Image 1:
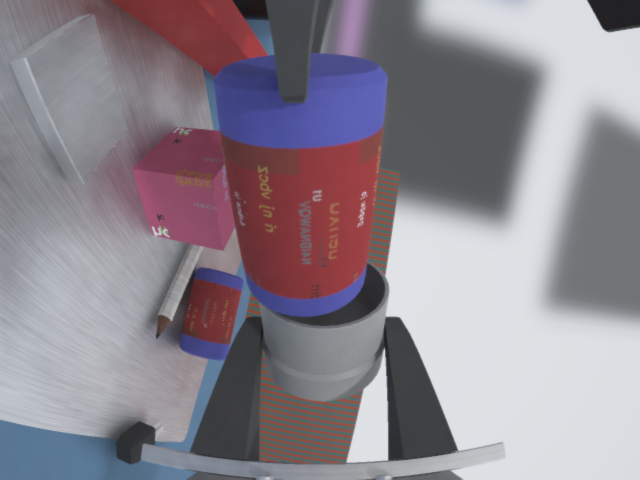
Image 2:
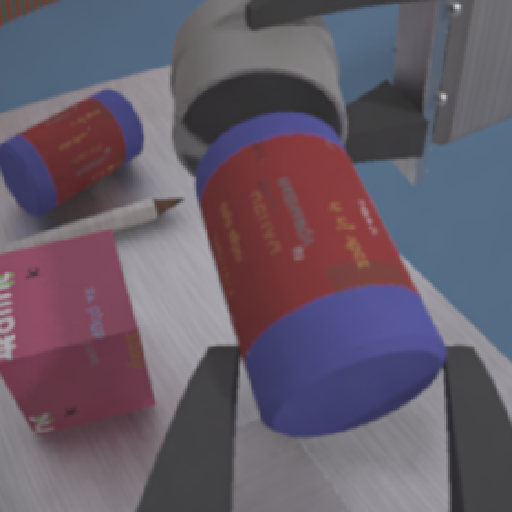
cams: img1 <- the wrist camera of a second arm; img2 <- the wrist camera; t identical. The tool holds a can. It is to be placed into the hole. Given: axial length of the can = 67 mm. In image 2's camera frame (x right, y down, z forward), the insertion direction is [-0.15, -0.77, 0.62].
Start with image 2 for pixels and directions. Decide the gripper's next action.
Swing the can's tail end 10.7° left, pivoting on its leading end. Shift the can 1.1 mm left and 6.1 mm towards the camera. Then slide it straight in.
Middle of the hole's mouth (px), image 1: (323, 283)
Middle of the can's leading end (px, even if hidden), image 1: (305, 273)
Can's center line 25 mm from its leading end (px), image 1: (303, 211)
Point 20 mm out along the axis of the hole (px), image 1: (324, 231)
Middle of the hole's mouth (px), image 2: (260, 138)
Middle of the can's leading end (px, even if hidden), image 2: (268, 168)
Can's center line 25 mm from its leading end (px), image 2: (296, 240)
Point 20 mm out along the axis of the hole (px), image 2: (266, 196)
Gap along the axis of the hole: 5.0 mm
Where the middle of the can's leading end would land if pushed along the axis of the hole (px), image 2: (266, 154)
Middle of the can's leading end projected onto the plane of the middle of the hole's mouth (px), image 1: (305, 285)
